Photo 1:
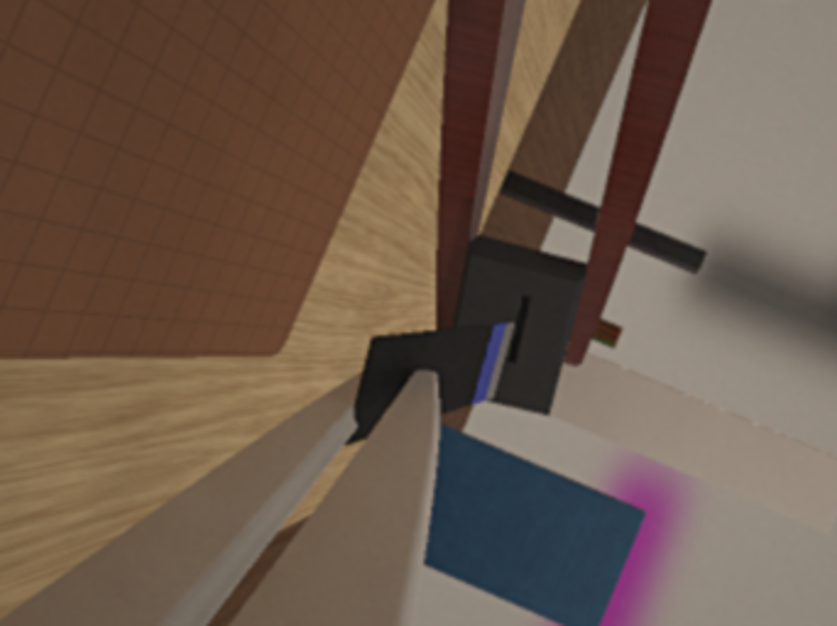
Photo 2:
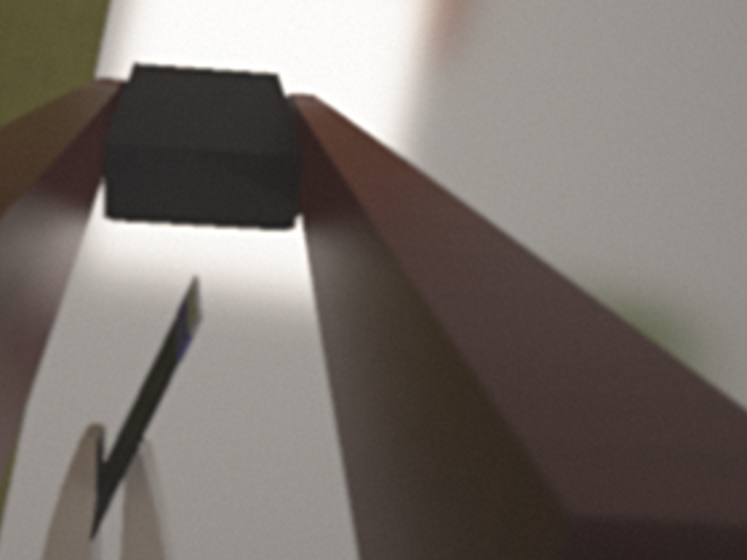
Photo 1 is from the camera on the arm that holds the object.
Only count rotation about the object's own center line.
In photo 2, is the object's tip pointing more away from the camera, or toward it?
Toward
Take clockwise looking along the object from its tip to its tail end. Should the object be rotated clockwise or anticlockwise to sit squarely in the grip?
Clockwise
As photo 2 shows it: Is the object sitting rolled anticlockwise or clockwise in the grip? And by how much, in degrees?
18° anticlockwise
